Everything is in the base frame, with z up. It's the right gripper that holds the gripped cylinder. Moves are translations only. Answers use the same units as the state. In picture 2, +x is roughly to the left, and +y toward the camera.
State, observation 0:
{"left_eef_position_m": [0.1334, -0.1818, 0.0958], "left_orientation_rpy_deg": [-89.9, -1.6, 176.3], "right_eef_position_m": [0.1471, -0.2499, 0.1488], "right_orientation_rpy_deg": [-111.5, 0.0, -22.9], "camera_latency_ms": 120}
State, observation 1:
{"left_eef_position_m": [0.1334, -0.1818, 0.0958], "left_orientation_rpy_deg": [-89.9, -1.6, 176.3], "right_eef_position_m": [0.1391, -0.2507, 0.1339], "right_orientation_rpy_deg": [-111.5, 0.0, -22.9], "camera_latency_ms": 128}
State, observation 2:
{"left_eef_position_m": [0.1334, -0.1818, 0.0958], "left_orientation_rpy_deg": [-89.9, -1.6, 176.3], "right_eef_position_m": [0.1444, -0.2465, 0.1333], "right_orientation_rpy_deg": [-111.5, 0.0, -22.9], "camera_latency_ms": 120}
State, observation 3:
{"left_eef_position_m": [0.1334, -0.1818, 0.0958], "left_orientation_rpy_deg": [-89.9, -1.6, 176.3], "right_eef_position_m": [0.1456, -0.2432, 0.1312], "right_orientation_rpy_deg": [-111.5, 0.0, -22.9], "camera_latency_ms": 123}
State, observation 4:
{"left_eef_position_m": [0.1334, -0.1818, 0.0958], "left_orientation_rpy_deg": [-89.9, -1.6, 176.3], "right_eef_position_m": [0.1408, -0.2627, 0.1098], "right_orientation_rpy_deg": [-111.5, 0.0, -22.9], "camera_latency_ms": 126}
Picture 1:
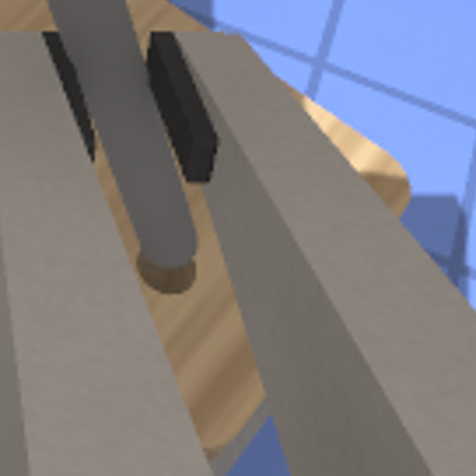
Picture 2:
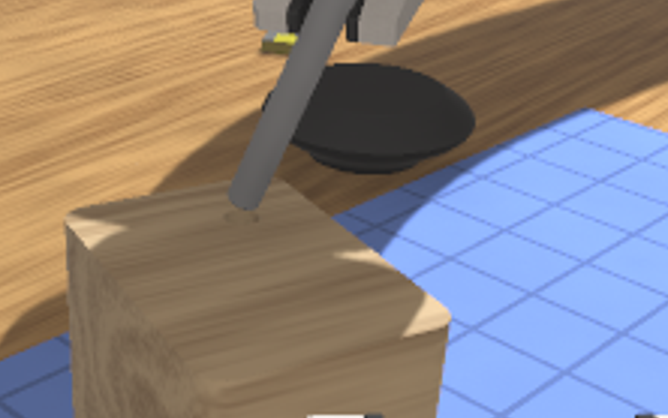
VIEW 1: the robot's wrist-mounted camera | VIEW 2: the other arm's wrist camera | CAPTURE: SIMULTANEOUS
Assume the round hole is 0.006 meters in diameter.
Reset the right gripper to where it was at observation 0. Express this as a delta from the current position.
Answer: [0.0063, 0.0128, 0.0390]
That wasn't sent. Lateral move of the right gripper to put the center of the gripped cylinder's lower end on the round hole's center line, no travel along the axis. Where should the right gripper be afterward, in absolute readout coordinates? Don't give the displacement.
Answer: [0.1407, -0.2637, 0.1098]
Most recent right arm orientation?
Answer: [-111.5, 0.0, -22.9]
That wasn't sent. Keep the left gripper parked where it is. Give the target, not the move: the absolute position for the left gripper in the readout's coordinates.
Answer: [0.1334, -0.1818, 0.0958]
